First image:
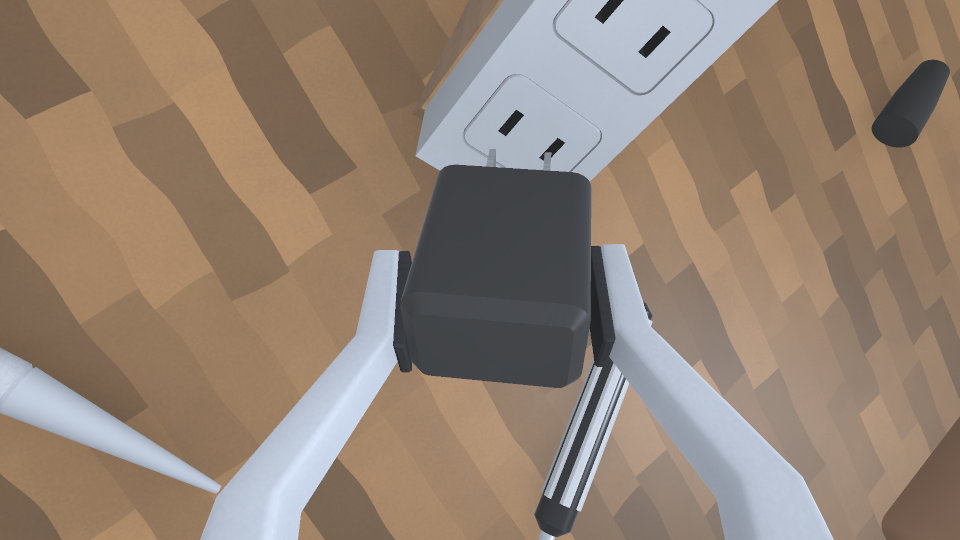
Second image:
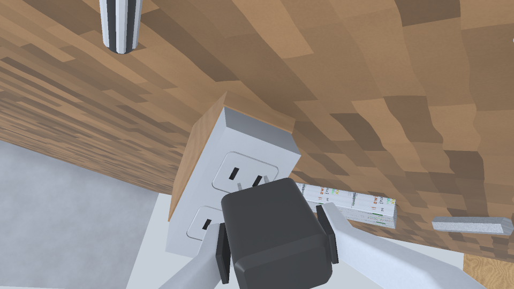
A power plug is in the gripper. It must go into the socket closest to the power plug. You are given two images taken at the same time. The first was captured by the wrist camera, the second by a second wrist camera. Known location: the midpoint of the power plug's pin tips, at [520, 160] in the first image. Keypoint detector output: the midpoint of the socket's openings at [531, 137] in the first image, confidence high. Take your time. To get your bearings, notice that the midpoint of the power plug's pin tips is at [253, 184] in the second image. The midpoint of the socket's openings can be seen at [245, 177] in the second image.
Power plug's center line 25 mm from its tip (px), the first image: [509, 233]
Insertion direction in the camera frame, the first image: [0.03, -0.68, 0.73]
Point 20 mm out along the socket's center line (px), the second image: [250, 203]
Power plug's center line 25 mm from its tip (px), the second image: [265, 217]
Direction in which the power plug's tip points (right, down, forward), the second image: [-0.23, -0.41, 0.88]
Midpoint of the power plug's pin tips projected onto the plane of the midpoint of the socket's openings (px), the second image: [250, 174]
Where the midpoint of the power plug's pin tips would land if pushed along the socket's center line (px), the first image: [519, 141]

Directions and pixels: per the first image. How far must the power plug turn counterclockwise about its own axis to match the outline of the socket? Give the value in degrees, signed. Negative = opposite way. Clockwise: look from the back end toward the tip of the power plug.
-36.3

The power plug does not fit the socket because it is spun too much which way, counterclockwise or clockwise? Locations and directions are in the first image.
counterclockwise

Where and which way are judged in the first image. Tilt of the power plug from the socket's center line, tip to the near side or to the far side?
Near side

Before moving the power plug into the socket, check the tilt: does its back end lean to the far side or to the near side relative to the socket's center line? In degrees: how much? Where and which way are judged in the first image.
Far side, 1.8°

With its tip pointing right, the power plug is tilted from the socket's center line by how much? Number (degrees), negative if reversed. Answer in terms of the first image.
5.4

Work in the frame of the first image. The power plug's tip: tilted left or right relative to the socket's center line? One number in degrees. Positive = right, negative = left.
5.4

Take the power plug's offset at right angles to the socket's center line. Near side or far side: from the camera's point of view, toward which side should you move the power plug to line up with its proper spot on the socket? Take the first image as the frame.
Near side

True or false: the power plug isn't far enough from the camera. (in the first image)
False

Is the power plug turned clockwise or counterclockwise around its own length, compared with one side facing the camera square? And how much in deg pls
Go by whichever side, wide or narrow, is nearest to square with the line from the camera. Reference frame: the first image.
Counterclockwise, 5.3°
